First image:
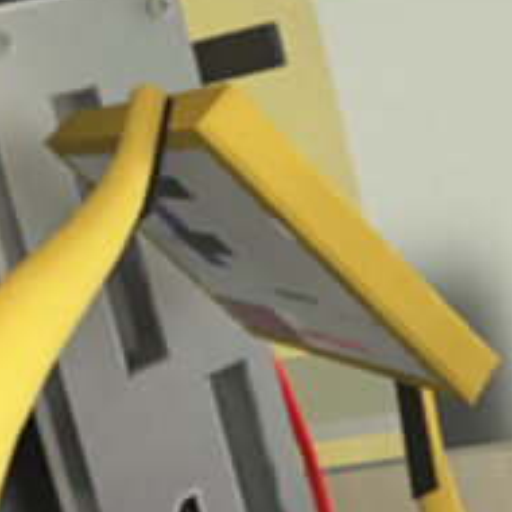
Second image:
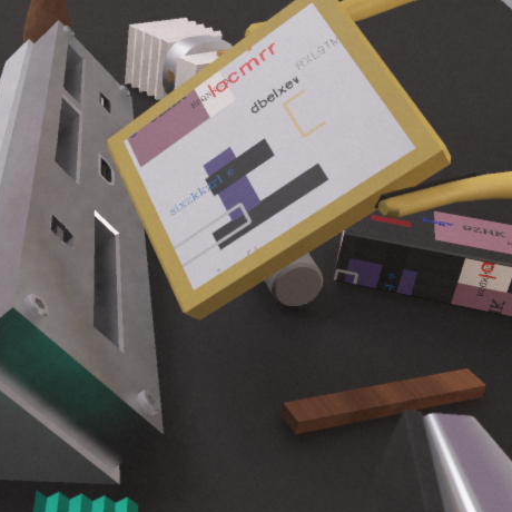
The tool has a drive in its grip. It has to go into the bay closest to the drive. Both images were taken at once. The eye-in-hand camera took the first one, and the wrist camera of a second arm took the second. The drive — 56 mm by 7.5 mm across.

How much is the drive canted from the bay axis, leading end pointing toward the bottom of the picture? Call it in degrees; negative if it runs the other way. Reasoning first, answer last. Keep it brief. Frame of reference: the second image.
Leading end at [148, 227]
50 mm back along its center line: [318, 110]
If it were straight, that would be at [309, 97]
The difference has a component of 15.6 px toward the bottom of the picture
At about 4.29 px/mm, that's 15.6 / 4.29 = 3.6 mm
Its rear end leans asin(3.6 / 50) = 4° that way, so its leading end points toward the top of the picture
Answer: -4
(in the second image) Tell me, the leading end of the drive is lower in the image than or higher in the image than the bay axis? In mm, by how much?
3.0 mm higher
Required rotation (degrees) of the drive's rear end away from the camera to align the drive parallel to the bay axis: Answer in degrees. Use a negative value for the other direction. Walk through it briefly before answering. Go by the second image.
If it were straight, the drive would be seen about 74° from end-on
It's seen about 75° from end-on
Its rear end leans 75 - 74 = 1° further from the camera, so its leading end points nearer to the camera
Answer: -1
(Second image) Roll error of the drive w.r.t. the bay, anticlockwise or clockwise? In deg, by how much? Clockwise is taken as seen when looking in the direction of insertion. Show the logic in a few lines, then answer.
Across its leading end, its midline runs from [112, 150] to [188, 315]
Matched to the bay, that would run from [144, 181] to [152, 284]
So it's rolled about 32° anticlockwise
Answer: 32 degrees anticlockwise
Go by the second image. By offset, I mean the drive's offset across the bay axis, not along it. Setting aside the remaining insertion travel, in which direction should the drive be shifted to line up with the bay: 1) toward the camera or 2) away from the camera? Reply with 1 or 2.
2
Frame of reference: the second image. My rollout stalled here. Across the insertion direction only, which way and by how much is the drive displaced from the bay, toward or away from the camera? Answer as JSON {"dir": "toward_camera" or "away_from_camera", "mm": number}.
{"dir": "toward_camera", "mm": 1.4}
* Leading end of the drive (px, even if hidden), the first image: [163, 228]
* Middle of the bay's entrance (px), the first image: [111, 231]
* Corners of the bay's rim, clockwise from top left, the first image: [53, 99], [93, 88], [166, 356], [129, 373]
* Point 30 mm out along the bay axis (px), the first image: [181, 237]
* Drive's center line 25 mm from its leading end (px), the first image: [221, 235]
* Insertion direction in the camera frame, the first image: [-0.54, 0.06, 0.84]
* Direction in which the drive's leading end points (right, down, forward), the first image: [-0.48, 0.05, 0.88]
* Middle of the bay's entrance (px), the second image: [107, 274]
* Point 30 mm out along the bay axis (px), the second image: [196, 204]
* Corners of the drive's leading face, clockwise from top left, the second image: [107, 146], [118, 154], [193, 318], [182, 312]
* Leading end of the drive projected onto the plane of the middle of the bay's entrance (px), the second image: [99, 266]
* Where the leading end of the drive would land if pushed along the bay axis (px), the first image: [125, 225]
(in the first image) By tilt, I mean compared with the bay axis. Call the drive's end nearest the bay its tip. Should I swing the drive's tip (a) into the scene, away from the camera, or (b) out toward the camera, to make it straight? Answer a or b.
b
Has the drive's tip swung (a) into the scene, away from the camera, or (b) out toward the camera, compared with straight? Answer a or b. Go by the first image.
a
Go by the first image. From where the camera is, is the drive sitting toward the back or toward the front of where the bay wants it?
back
